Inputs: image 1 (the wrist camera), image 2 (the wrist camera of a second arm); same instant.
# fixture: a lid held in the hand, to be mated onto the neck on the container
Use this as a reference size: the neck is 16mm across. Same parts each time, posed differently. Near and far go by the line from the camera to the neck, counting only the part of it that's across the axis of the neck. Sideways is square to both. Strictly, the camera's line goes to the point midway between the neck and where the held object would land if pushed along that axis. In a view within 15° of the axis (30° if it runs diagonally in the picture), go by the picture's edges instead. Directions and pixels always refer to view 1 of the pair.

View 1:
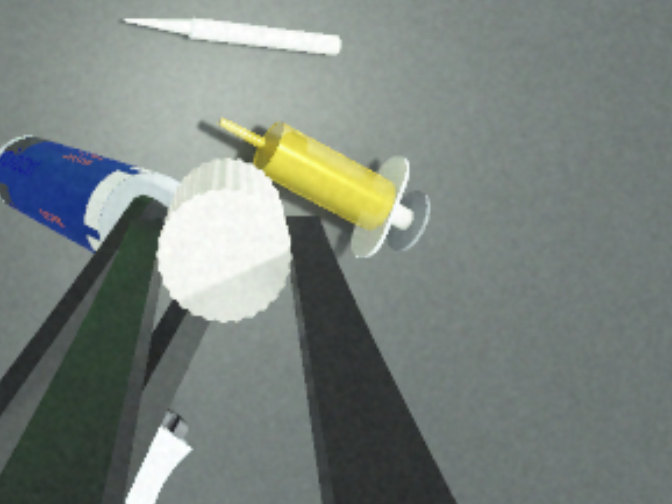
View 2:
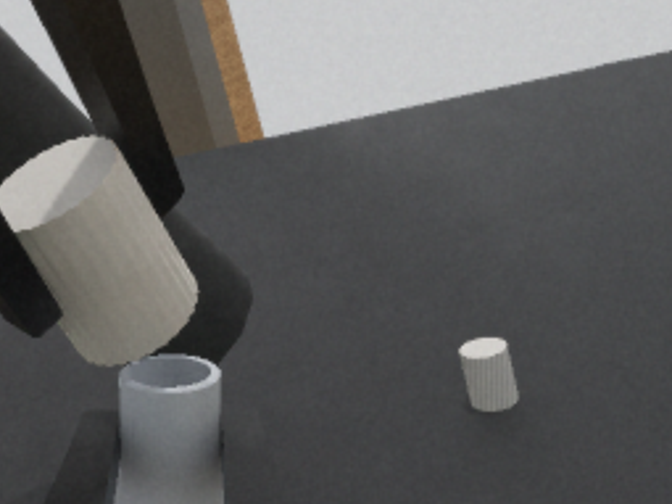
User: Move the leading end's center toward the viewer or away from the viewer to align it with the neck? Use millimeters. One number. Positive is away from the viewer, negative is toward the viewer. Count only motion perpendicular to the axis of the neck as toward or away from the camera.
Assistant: 3.8
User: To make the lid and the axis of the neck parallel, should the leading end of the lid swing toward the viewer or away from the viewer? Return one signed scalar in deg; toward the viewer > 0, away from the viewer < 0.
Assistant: 30

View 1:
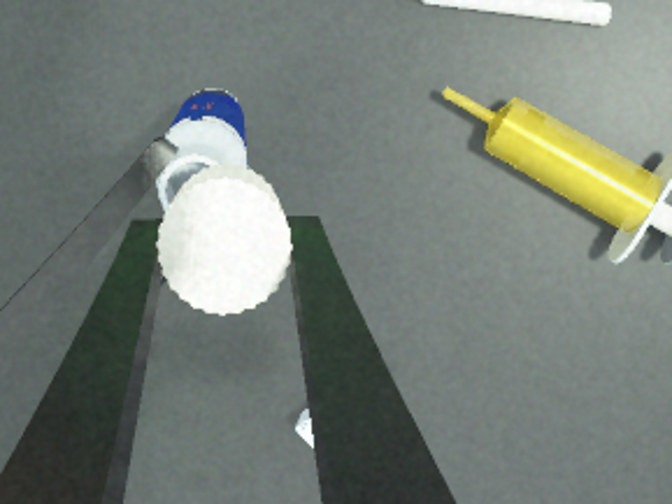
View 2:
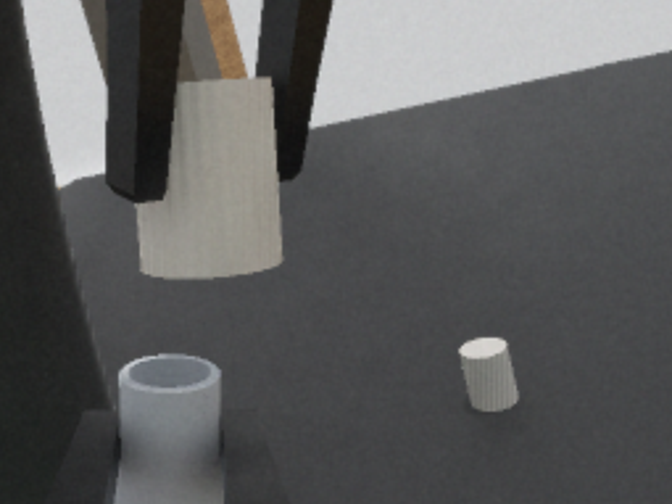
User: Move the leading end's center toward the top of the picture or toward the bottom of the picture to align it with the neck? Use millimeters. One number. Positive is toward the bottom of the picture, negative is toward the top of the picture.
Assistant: -1.9
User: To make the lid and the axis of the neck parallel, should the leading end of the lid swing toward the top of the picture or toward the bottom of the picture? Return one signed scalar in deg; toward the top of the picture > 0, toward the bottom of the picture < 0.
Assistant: 6

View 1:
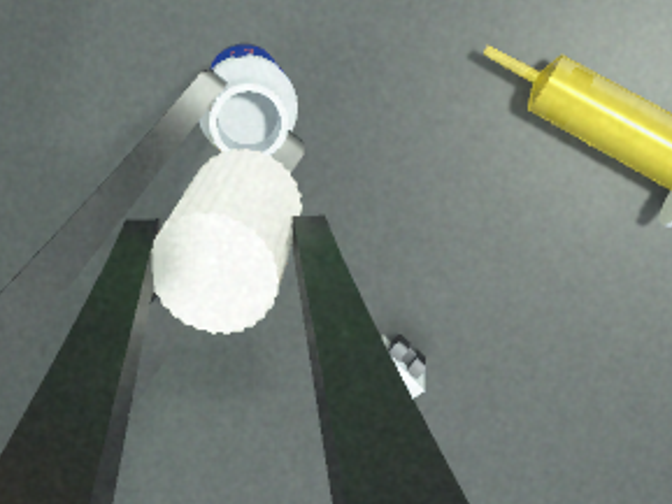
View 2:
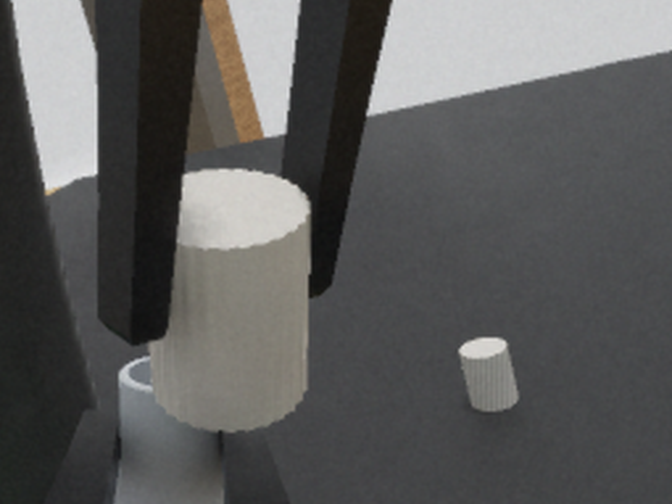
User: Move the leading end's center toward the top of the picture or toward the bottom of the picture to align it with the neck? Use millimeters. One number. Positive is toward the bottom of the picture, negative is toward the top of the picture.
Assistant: -15.1
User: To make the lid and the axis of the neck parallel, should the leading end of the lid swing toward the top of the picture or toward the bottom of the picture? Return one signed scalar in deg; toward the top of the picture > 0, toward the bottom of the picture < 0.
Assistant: -12

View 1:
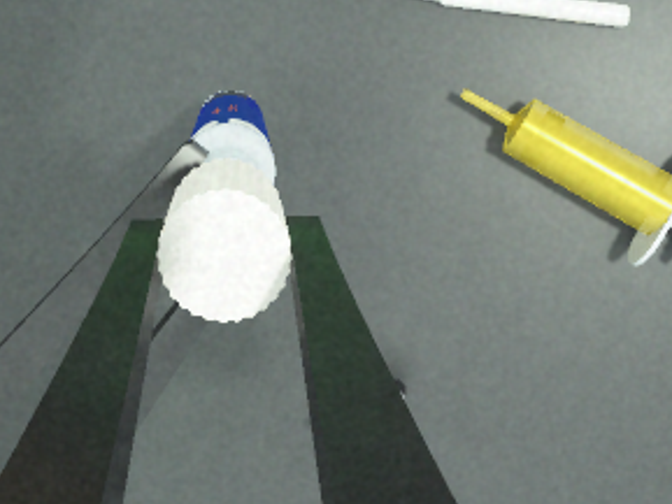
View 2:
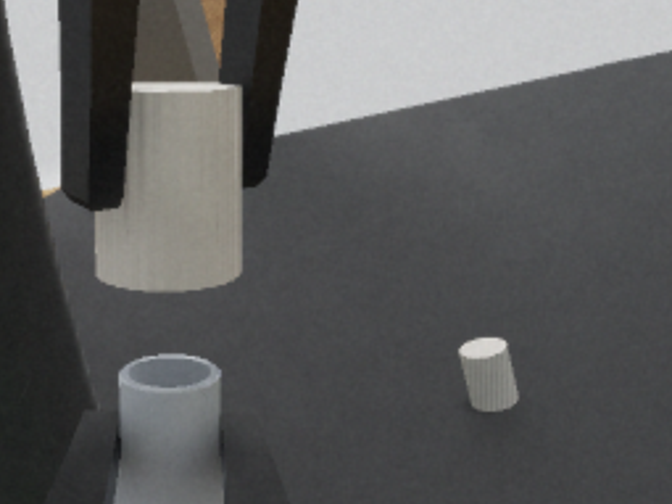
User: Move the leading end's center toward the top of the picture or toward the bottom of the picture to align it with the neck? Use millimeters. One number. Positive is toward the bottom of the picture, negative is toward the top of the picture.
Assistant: 0.0
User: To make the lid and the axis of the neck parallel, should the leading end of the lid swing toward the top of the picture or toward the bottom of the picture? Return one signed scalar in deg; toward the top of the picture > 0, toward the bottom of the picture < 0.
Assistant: 0
